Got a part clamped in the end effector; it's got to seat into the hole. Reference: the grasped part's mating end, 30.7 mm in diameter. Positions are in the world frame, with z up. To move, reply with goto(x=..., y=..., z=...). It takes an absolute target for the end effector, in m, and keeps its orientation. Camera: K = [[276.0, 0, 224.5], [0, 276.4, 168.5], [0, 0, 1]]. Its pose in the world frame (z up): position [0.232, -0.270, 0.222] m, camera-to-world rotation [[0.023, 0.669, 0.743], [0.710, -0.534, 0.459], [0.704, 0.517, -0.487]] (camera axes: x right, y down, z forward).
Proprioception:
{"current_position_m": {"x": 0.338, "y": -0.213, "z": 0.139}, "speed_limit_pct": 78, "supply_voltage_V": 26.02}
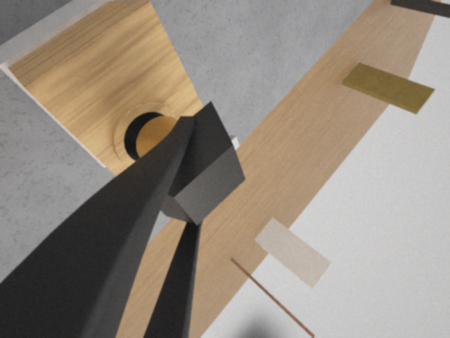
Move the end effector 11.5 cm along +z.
goto(x=0.338, y=-0.213, z=0.254)
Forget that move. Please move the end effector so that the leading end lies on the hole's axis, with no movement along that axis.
goto(x=0.342, y=-0.214, z=0.140)
